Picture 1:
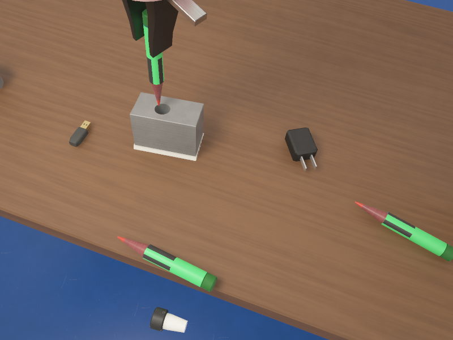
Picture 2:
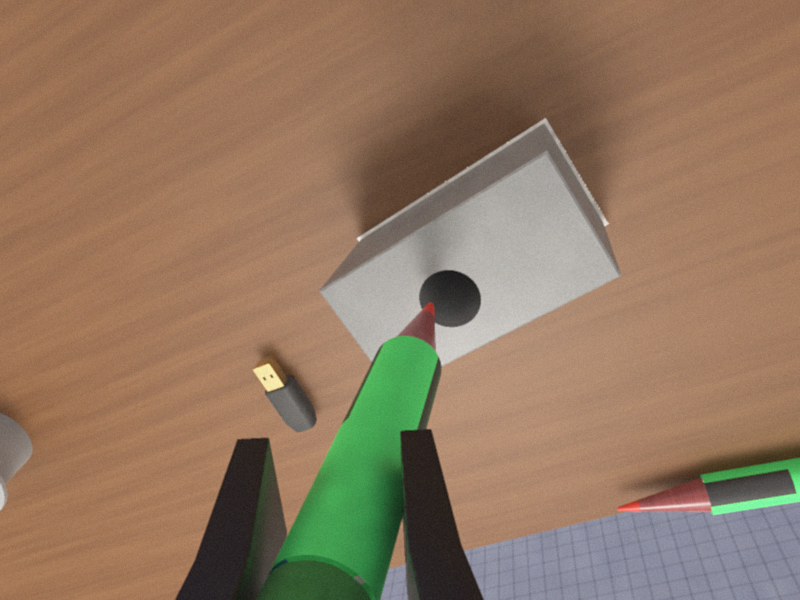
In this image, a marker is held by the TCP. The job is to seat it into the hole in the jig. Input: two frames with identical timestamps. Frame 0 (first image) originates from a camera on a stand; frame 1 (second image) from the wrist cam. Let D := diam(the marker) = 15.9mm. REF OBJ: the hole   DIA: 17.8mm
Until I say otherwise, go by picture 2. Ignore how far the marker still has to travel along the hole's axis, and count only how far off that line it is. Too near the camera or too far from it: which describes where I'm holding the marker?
Too far from it.

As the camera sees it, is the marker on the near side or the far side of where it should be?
the far side

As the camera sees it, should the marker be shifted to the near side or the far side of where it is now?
the near side

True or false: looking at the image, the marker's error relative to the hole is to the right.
False
